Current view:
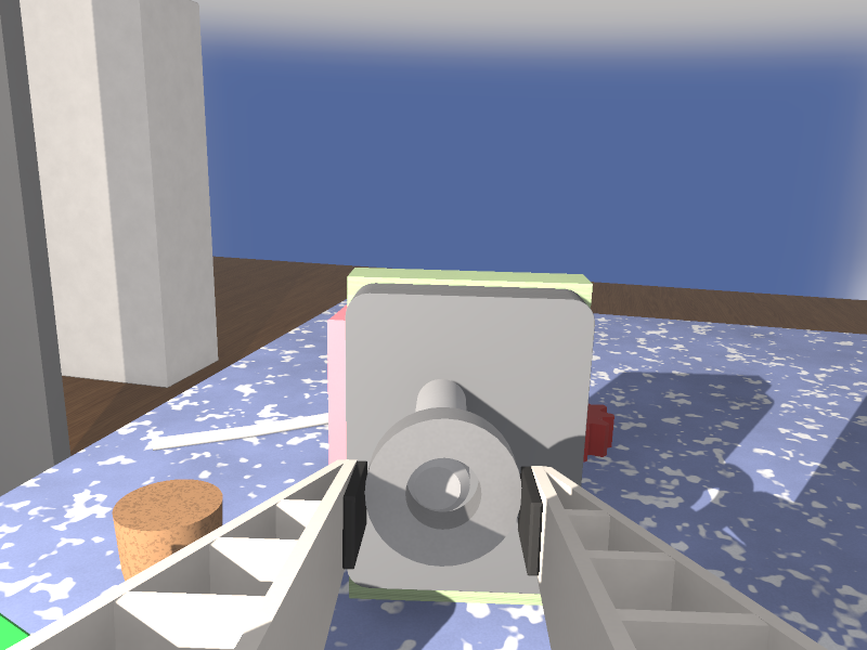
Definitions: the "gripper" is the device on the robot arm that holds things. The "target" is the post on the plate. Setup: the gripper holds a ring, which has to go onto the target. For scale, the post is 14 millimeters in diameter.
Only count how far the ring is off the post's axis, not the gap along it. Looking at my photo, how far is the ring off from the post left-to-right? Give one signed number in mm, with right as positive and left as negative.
+1.0 mm

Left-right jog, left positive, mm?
1.0 mm

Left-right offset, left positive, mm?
-1.0 mm

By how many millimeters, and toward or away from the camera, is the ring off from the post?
3.8 mm toward the camera.

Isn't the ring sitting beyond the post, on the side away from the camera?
No

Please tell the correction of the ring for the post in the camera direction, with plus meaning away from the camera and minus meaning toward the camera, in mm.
+3.8 mm

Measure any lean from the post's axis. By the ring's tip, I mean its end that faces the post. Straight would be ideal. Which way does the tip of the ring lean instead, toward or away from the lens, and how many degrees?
Away from the lens, 4°

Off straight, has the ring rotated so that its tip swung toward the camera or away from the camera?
Away from the camera

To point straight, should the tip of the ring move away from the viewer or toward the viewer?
toward

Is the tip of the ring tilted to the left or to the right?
The tip is tilted to the left.

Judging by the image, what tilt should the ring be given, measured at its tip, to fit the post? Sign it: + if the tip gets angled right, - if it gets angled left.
2°
